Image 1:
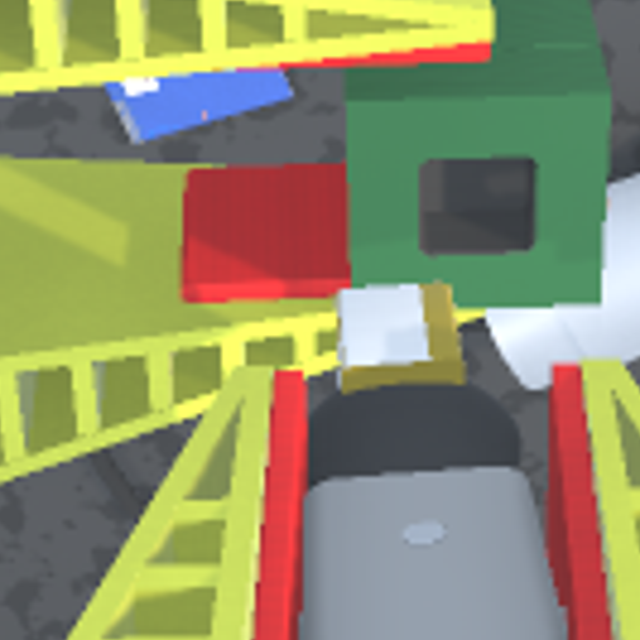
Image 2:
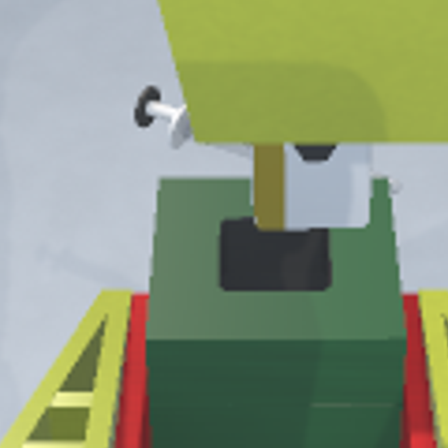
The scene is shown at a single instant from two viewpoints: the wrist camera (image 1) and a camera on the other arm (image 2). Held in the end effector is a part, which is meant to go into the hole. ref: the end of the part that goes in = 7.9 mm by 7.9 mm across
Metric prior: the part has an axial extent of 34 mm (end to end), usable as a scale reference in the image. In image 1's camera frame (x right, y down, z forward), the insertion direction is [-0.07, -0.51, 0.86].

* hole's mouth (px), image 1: (477, 207)
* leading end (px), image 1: (393, 329)
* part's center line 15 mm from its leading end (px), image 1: (412, 478)
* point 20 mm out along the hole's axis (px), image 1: (499, 387)
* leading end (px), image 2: (309, 195)
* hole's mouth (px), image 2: (274, 253)
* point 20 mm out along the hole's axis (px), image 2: (274, 33)
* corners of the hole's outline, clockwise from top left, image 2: (221, 218), (327, 218), (331, 289), (219, 290)
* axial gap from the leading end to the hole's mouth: 10.8 mm
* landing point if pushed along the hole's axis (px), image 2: (307, 311)
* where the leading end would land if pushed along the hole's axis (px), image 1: (389, 236)
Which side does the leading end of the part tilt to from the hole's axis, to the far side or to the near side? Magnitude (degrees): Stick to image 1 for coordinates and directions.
0.7° to the far side
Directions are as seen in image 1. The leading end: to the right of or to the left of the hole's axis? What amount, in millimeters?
6.6 mm left
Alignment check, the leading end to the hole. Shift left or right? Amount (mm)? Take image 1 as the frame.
6.6 mm right
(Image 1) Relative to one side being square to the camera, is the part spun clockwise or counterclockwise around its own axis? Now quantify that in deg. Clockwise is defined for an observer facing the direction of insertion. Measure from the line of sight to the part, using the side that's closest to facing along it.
4.2° clockwise
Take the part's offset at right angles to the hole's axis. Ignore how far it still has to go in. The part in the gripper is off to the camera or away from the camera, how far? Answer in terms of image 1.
Away from the camera, 1.9 mm.
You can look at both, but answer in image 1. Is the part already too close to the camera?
No
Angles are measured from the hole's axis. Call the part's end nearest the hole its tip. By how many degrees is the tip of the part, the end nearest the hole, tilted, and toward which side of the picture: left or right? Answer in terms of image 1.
2.6° to the left
